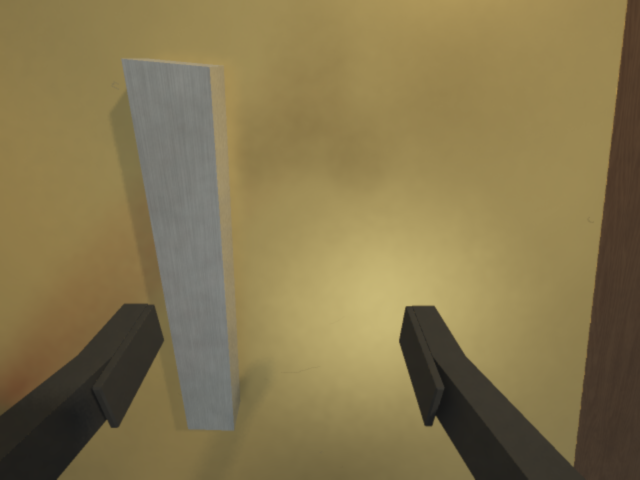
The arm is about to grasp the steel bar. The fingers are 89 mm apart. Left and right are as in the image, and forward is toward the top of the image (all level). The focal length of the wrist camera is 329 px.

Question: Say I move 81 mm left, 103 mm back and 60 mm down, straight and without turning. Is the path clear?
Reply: Yes.

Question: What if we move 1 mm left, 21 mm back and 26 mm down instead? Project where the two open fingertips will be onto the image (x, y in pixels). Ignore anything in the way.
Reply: (190, 317) and (380, 318)

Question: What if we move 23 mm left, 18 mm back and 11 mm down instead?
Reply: (126, 337) and (337, 337)
